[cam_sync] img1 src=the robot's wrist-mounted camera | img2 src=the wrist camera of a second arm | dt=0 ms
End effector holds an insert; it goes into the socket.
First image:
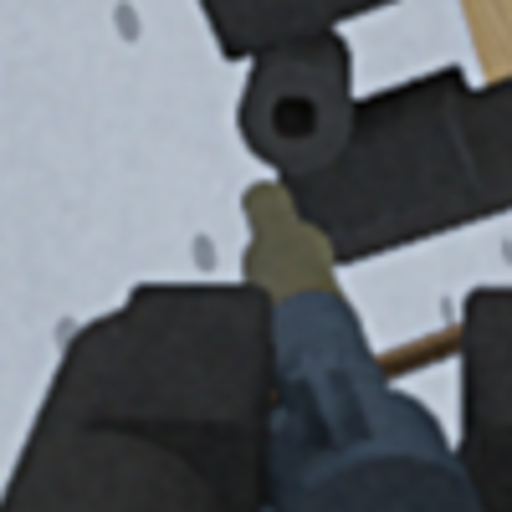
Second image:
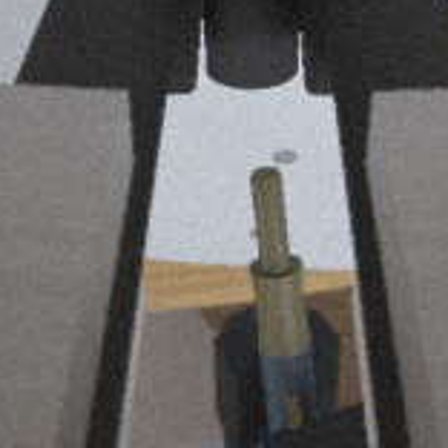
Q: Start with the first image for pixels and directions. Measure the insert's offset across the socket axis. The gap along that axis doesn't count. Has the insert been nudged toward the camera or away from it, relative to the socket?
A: Away from it
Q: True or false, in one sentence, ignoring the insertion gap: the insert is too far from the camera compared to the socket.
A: True, it is too far from the camera.
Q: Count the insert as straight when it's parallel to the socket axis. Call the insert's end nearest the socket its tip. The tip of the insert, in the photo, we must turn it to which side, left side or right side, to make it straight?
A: right
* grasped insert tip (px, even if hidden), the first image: (263, 199)
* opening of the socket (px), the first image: (293, 118)
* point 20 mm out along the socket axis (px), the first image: (283, 178)
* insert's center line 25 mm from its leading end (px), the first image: (302, 309)
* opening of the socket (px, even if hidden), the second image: (251, 68)
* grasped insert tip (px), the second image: (265, 171)
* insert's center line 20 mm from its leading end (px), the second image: (278, 289)
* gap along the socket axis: 18 mm
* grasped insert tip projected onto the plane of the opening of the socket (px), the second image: (265, 59)
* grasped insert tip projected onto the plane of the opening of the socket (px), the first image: (275, 143)
